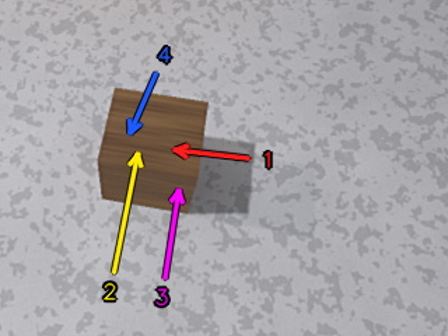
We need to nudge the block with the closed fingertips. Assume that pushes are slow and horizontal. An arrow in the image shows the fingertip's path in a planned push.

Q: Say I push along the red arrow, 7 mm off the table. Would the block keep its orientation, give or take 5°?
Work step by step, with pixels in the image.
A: The push goes from (248, 158) to (175, 149).
In the image, it goes mostly left.
The center of mass is at (152, 153). Projected to the push's height, it's at (151, 163).
The push's line passes above the center of mass.
Pushing left, above the center of mass, turns it counterclockwise.
Answer: No.
